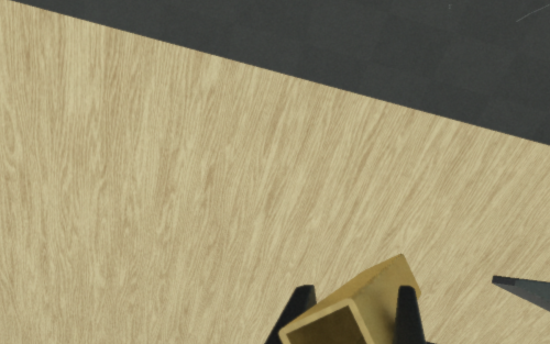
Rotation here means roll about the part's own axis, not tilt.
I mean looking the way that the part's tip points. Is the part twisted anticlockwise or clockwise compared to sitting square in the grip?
anticlockwise

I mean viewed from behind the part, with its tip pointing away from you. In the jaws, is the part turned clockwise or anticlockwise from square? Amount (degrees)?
anticlockwise, 25°

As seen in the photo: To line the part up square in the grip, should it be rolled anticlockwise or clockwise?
clockwise

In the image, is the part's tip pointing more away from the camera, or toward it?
away
